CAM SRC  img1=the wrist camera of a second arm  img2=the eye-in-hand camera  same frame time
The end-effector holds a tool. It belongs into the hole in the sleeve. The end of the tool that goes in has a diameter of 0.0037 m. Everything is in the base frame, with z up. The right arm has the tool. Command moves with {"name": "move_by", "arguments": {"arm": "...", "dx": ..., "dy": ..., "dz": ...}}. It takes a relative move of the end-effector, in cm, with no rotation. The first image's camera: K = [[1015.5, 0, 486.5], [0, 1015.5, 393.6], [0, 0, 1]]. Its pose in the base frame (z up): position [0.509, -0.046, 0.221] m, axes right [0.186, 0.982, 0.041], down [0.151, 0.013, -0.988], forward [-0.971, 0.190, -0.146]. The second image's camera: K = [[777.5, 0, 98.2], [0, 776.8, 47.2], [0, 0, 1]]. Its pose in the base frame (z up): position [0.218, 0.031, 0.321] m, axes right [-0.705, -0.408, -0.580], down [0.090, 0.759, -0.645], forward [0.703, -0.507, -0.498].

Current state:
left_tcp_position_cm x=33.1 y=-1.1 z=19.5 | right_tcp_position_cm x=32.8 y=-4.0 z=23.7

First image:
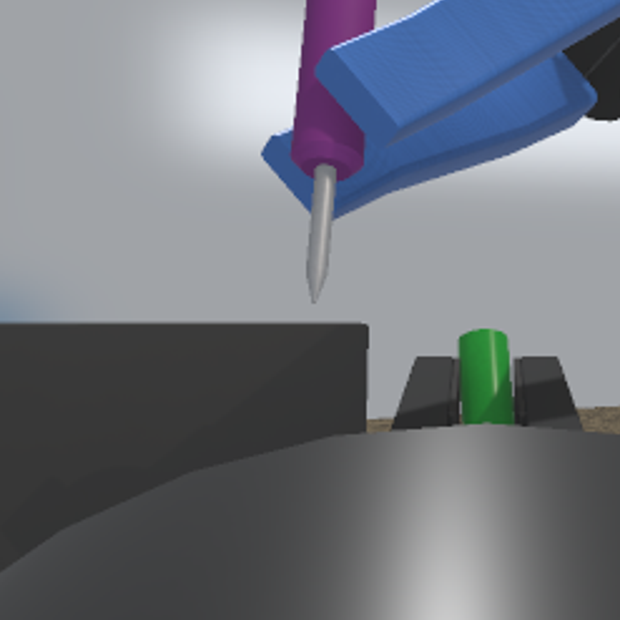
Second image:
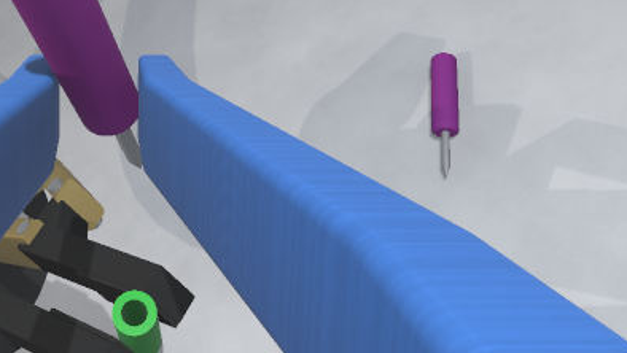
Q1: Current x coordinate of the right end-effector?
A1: 32.8

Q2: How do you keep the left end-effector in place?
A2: {"name": "move_by", "arguments": {"arm": "left", "dx": 0.0, "dy": 0.0, "dz": 0.0}}

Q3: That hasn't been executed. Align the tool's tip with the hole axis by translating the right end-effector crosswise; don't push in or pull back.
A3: {"name": "move_by", "arguments": {"arm": "right", "dx": -1.0, "dy": 3.1, "dz": -0.6}}
